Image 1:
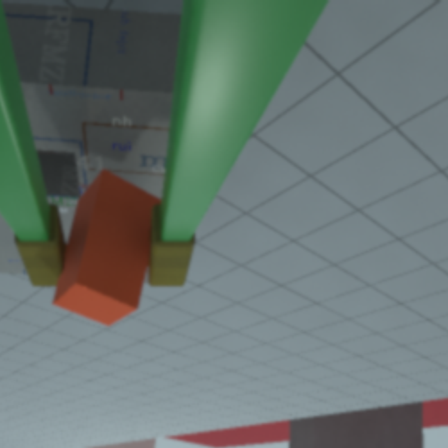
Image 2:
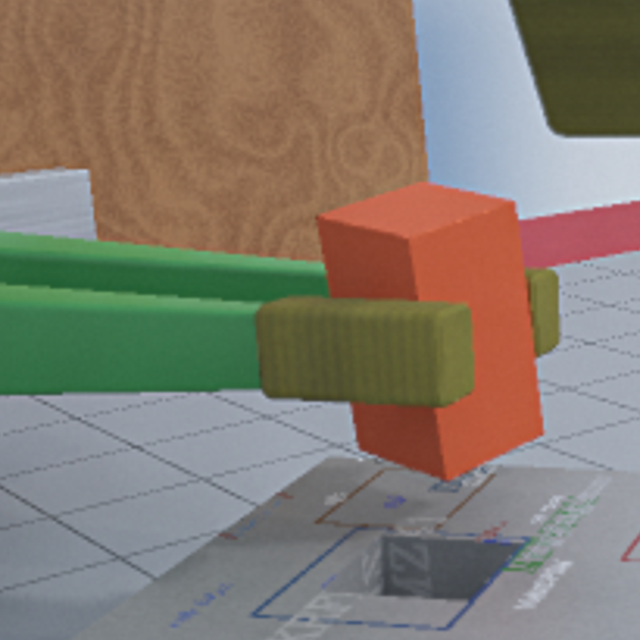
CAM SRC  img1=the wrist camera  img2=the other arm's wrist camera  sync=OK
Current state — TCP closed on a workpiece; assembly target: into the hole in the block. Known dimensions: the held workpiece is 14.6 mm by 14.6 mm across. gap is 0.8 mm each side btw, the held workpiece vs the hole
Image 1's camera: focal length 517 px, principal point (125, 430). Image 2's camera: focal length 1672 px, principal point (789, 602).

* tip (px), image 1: (118, 199)
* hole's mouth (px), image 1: (44, 173)
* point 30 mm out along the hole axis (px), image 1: (30, 292)
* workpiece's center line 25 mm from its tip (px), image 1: (95, 300)
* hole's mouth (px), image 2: (422, 566)
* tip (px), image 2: (452, 443)
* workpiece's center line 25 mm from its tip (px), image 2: (418, 223)
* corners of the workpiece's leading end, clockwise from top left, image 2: (358, 451), (456, 407), (544, 435), (446, 482)
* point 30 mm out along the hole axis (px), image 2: (392, 276)
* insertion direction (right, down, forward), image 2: [0.01, 0.92, 0.39]
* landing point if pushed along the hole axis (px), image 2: (458, 505)
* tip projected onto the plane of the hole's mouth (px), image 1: (121, 170)

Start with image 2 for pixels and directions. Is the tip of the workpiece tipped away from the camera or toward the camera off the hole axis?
away

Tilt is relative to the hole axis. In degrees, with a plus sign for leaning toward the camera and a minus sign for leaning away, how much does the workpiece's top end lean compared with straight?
+6°

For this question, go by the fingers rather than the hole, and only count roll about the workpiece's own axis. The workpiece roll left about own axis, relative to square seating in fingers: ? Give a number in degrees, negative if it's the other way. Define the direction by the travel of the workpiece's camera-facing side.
28

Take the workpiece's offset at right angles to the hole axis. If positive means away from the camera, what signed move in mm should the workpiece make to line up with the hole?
-18 mm

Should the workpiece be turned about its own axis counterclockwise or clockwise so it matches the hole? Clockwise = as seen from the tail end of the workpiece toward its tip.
counterclockwise

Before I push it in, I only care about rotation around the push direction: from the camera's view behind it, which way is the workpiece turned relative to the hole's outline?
Clockwise

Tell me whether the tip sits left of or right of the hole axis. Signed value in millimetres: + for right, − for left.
4

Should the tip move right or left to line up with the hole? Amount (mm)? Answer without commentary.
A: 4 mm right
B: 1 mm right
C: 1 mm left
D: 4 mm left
D

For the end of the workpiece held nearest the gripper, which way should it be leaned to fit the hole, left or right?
right

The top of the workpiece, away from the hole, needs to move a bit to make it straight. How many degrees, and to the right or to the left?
3° to the right

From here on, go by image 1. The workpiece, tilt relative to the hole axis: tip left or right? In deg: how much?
right, 7°
